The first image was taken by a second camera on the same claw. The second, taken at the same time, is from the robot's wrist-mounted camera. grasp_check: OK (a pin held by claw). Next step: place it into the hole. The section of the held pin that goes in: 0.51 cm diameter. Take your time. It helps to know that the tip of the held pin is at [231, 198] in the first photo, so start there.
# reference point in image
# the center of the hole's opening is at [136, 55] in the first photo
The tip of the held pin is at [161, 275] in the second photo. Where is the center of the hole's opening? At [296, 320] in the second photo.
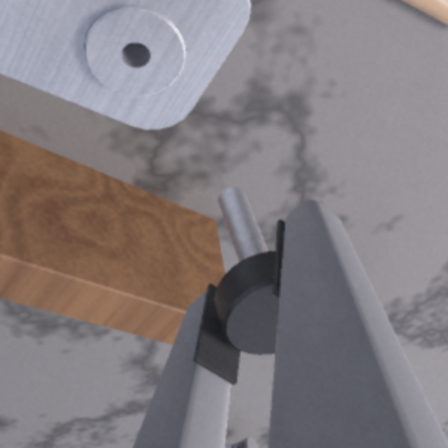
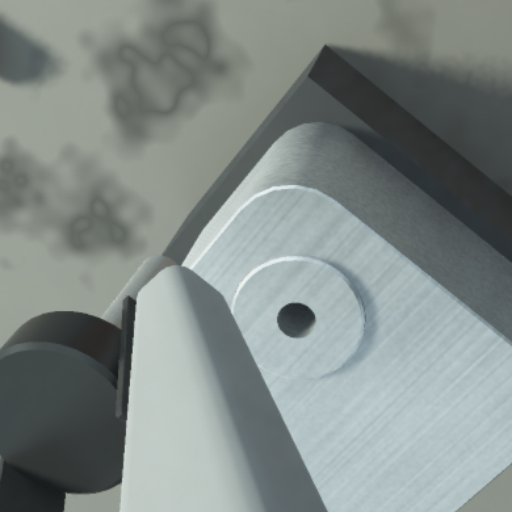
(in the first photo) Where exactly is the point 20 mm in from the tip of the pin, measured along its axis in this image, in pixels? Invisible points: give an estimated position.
[259, 272]
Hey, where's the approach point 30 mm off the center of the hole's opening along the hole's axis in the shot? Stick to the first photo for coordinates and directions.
[144, 155]
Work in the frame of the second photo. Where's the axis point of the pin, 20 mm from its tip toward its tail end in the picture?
[98, 364]
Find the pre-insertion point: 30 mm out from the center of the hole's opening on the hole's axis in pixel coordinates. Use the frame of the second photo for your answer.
[267, 423]
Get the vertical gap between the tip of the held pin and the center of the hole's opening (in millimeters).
26.2
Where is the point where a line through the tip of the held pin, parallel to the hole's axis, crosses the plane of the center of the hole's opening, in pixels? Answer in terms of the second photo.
[204, 207]
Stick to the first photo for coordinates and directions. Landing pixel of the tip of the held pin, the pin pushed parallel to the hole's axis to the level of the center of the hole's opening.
[214, 113]
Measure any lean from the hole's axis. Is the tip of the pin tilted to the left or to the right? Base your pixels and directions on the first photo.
The tip is tilted to the left.
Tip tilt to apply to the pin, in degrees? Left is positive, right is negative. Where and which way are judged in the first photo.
-5°
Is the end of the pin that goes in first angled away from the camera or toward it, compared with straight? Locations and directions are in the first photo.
away
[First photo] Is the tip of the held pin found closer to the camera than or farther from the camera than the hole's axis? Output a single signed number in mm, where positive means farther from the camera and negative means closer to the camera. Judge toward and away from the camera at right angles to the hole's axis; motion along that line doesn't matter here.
15.3
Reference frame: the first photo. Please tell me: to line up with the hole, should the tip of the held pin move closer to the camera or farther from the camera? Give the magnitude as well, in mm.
15.3 mm closer
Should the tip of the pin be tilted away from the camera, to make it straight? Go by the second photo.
Yes
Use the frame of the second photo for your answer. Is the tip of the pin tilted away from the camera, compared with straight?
No
